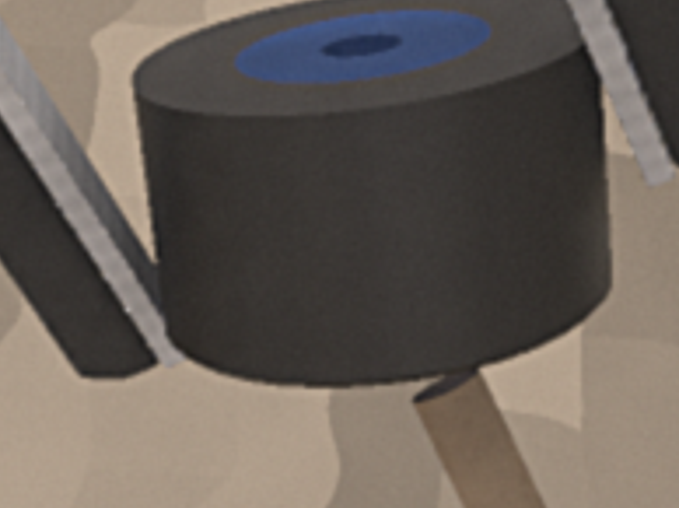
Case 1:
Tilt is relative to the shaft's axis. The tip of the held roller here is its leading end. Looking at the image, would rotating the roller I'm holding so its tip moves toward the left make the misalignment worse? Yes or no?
Yes

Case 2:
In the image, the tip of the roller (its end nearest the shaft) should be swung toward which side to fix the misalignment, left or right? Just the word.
right

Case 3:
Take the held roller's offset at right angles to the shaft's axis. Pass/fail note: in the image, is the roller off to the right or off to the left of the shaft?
Off to the left

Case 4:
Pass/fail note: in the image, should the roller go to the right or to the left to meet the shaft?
To the right

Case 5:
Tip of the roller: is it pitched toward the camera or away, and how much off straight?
Away, 10°
